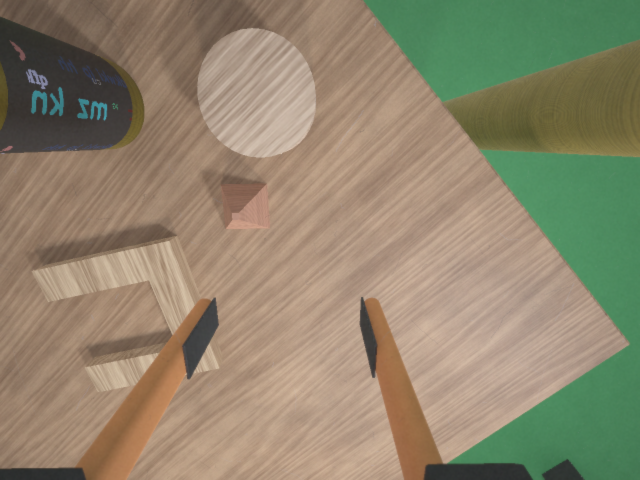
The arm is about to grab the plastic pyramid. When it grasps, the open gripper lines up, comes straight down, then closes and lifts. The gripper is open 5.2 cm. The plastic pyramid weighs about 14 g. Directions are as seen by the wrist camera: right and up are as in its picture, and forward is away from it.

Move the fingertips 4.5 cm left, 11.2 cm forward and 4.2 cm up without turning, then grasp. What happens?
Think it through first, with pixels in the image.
Open fingertips: (206, 217) and (278, 217)
Their height above the table: 1.5 cm
Way in: clear.
The fingers overlap it by 1.7 cm from their tips.
Width at the pads: 2.0 cm
Once gripped, the pads press on it about 25° from head-on.
Weight: about 14 g
Center of mass: (243, 209), 0.5 cm horizontally from the middle of where it's gripped
The pads can hold that.
Answer: It's held firmly, and lifts cleanly.
